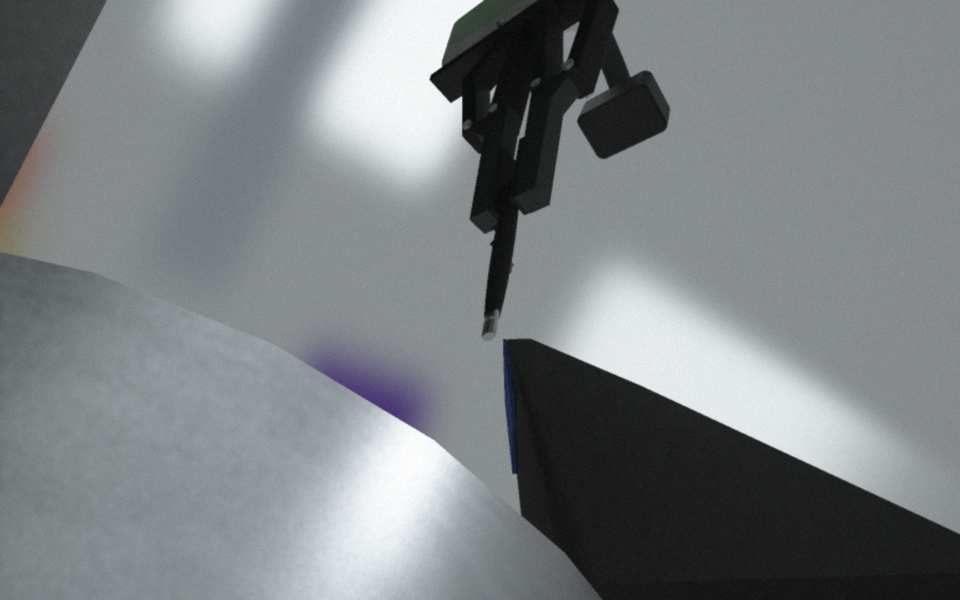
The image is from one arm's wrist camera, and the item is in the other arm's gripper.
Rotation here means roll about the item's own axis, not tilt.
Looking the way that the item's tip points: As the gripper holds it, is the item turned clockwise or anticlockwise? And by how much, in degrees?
clockwise, 18 deg
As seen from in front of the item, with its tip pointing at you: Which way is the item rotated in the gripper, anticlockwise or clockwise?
anticlockwise
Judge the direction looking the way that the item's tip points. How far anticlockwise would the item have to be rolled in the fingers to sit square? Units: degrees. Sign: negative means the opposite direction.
+18
